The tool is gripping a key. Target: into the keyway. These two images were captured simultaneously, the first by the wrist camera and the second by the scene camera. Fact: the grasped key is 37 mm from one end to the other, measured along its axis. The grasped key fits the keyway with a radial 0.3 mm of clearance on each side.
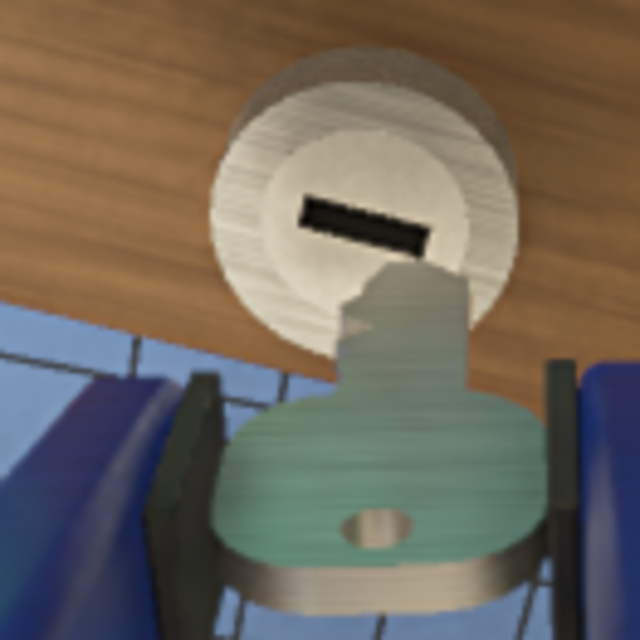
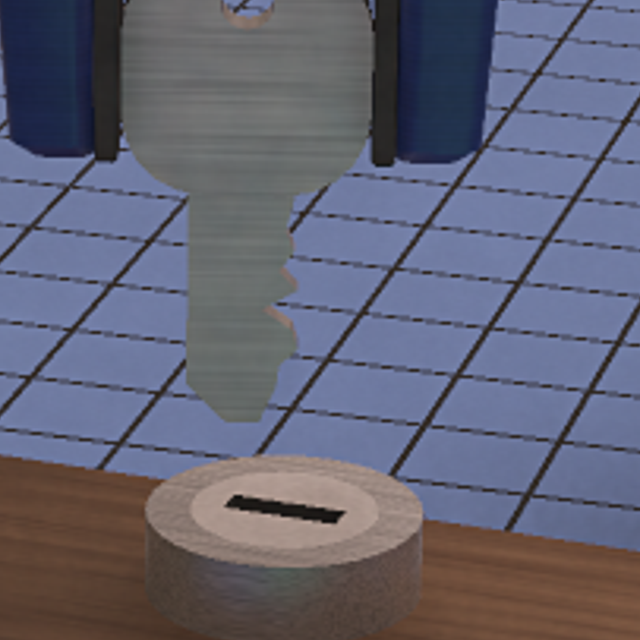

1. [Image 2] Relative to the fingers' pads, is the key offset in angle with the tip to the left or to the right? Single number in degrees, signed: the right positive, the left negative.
0

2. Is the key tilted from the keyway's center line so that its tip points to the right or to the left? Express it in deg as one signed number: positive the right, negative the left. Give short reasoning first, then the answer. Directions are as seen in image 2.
Tip at (242, 417)
30 mm back along its center line: (247, 38)
If it were straight, that would be at (247, 39)
The difference has a component of 0.3 px to the left
At about 13.59 px/mm, that's 0.3 / 13.59 = 0.0 mm
Its tail end leans asin(0.0 / 30) = 0° that way
Answer: 0

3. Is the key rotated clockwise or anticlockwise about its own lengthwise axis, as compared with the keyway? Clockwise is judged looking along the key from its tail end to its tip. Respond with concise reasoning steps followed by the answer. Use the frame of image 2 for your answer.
Across its tip, its midline runs from (225, 417) to (259, 417)
Matched to the keyway, that would run from (226, 415) to (258, 419)
So it's rolled about 18° anticlockwise
Answer: Anticlockwise

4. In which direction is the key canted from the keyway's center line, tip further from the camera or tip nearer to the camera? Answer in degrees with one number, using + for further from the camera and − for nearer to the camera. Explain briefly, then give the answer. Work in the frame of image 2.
Tip at (242, 417)
30 mm back along its center line: (247, 38)
If it were straight, that would be at (247, 39)
The difference has a component of 1.6 px further from the camera
At about 4.28 px/mm, that's 1.6 / 4.28 = 0.4 mm
Its tail end leans asin(0.4 / 30) = 1° that way, so its tip points nearer to the camera
Answer: -1
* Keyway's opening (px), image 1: (364, 226)
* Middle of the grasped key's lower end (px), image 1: (407, 274)
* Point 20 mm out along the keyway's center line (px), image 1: (344, 363)
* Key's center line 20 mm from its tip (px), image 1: (391, 427)
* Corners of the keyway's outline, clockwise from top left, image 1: (305, 193), (432, 226), (423, 259), (296, 227)
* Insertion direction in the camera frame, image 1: [0.00, -0.56, 0.83]
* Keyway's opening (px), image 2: (284, 510)
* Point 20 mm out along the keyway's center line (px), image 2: (289, 266)
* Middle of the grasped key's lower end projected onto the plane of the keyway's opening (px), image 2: (241, 508)
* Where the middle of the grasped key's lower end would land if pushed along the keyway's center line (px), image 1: (412, 226)
